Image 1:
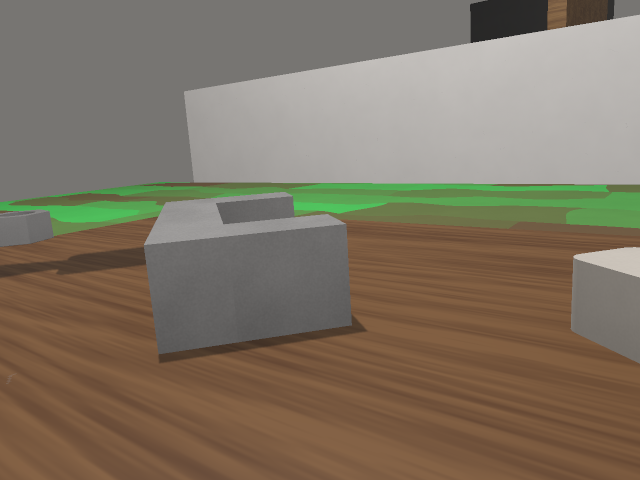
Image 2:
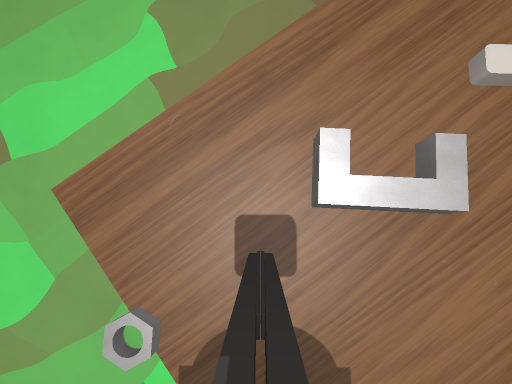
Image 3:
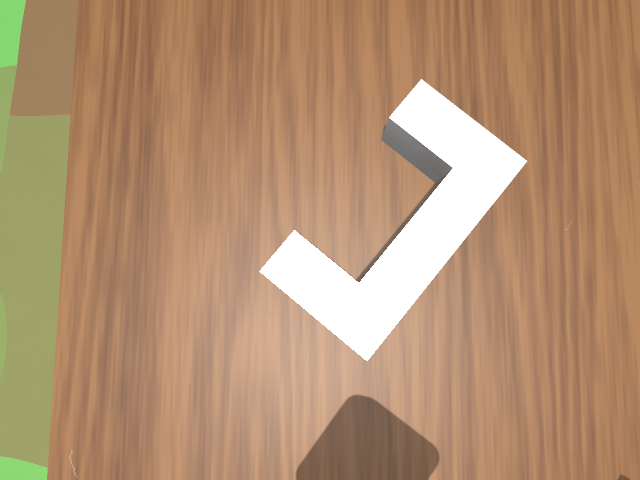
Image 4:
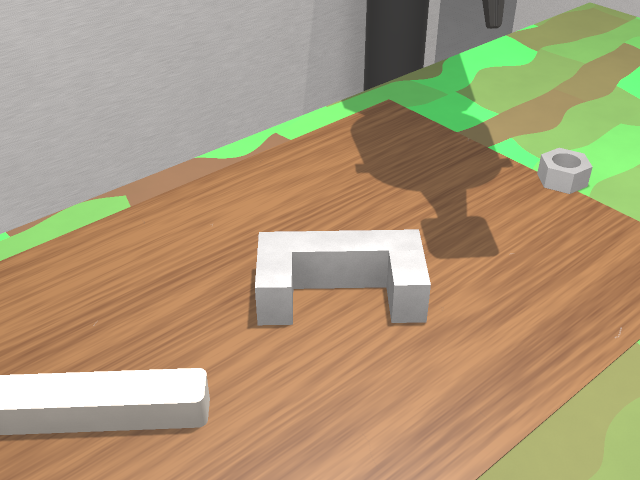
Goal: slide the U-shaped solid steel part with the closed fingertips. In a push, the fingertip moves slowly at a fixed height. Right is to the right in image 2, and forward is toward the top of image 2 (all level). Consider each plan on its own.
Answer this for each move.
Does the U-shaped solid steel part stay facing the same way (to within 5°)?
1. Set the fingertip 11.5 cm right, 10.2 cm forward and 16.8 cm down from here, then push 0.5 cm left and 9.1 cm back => No
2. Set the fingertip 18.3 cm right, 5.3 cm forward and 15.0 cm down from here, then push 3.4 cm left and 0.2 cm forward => Yes
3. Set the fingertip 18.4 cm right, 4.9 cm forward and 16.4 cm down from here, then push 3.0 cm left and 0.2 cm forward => Yes
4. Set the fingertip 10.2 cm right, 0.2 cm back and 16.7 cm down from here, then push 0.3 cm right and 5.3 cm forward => Yes
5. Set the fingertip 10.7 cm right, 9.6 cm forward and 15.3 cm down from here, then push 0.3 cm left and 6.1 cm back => Yes
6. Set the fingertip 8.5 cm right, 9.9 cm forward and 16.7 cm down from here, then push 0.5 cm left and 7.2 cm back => No
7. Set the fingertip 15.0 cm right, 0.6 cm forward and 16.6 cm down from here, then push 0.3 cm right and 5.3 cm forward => No
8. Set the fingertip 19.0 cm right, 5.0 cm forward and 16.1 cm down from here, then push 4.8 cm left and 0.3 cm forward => Yes
